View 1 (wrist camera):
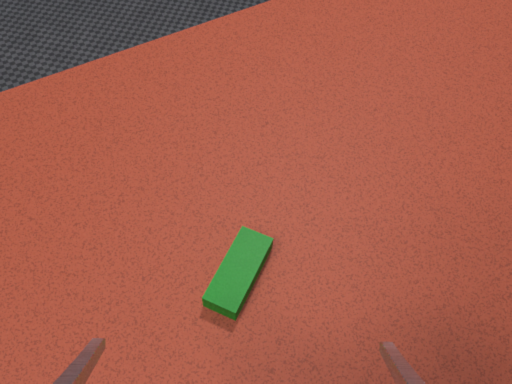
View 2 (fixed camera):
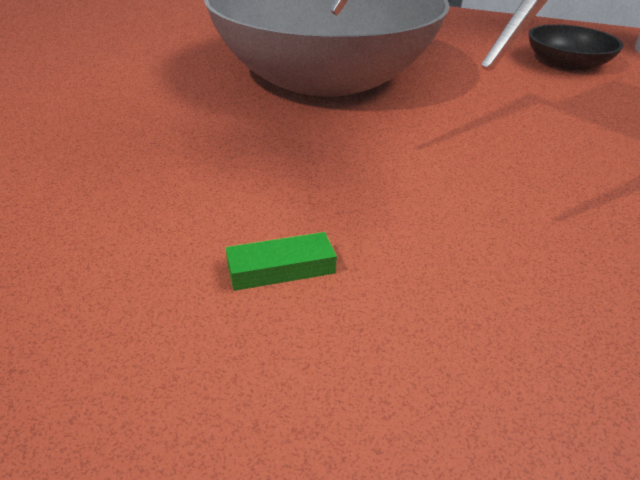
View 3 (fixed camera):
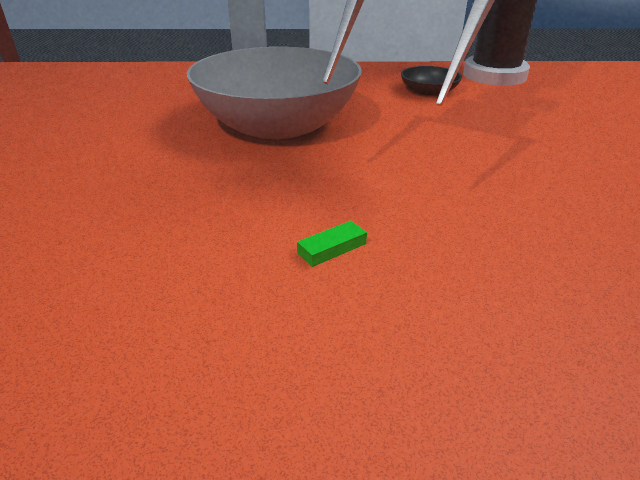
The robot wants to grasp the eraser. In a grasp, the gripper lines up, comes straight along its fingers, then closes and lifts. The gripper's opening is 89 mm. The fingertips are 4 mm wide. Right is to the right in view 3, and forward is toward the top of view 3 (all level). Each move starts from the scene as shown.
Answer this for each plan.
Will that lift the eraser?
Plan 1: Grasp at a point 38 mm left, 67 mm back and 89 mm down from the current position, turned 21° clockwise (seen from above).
Yes
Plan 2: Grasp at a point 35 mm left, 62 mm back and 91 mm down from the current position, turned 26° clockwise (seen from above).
Yes
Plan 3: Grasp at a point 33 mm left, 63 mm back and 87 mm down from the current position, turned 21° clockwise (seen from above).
Yes
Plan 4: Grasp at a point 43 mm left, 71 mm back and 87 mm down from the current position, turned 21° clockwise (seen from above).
Yes
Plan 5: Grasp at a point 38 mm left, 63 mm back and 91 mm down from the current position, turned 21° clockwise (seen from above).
Yes
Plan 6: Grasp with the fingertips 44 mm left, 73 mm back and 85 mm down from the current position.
No
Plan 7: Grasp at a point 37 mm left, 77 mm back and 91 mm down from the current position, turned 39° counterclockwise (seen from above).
No
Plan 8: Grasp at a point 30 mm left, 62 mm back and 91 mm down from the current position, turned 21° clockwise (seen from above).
Yes
